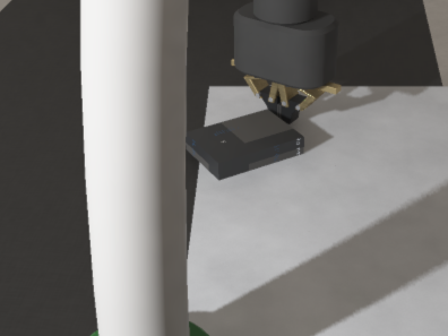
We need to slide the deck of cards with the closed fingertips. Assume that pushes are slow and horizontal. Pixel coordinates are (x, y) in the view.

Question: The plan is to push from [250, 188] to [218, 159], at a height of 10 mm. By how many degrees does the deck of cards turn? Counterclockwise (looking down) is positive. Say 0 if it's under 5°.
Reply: -27
